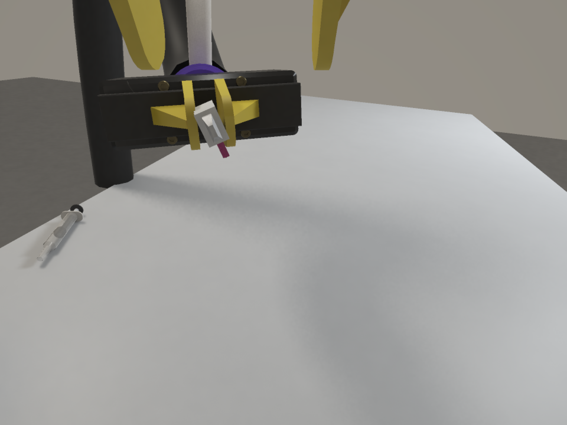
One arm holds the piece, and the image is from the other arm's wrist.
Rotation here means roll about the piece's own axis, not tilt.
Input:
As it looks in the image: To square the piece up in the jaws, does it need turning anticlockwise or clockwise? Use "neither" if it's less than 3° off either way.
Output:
clockwise
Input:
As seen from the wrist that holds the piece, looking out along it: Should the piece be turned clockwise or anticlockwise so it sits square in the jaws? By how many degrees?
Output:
19° anticlockwise
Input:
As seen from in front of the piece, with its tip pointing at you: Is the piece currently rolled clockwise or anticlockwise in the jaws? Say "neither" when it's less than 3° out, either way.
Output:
anticlockwise
